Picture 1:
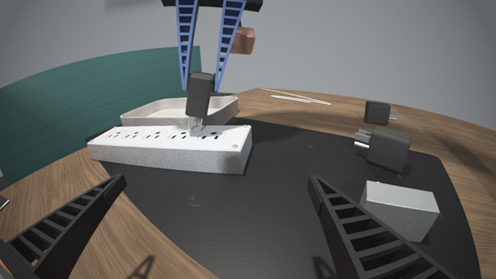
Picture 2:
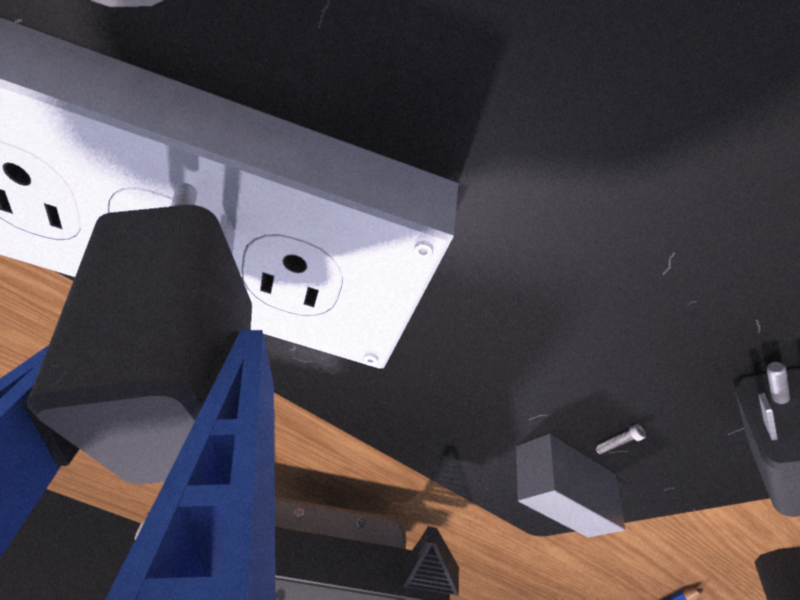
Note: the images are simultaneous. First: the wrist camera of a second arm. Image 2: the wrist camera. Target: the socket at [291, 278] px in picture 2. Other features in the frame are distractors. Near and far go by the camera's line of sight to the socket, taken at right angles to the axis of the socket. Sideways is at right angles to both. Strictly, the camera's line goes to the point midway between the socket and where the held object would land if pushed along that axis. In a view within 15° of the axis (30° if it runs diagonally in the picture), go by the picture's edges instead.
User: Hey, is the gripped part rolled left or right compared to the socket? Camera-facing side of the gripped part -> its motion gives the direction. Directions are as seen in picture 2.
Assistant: left
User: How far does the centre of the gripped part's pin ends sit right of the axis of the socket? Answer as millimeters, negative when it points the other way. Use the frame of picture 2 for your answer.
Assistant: -28.5
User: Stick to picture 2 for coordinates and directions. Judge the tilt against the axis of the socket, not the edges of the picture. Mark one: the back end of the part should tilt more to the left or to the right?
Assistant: left
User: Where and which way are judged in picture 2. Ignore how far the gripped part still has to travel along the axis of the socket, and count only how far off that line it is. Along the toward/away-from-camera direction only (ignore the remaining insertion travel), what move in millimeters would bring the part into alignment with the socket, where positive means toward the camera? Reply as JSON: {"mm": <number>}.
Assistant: {"mm": -8.8}
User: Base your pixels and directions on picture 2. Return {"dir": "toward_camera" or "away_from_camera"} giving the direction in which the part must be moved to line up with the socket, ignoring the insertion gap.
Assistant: {"dir": "away_from_camera"}
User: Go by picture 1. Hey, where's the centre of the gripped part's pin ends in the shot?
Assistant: [194, 127]
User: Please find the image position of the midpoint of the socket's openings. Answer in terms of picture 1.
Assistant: [211, 135]
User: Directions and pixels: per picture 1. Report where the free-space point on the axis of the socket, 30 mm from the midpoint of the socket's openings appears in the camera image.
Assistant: [208, 106]
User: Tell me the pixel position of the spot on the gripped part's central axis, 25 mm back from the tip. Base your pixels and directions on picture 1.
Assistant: [197, 106]
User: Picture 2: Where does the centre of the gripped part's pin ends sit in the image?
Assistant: [195, 209]
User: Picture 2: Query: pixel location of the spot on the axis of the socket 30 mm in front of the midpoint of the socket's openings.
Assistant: [254, 367]
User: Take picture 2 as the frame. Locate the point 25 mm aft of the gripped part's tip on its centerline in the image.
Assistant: [179, 289]
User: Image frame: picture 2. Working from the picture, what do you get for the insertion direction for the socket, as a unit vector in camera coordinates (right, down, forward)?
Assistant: [0.13, -0.72, 0.68]
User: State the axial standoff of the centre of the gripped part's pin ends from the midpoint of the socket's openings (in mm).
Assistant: 2.6
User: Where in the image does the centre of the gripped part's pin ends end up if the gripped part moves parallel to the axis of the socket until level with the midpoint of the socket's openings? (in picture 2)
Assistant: [199, 203]
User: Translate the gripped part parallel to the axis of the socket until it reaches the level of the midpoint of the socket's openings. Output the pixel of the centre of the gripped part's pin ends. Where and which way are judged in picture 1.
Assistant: [195, 129]
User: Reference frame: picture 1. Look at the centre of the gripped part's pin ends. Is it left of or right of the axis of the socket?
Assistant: left
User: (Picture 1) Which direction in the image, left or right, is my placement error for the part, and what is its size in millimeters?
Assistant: Left, 16.4 mm
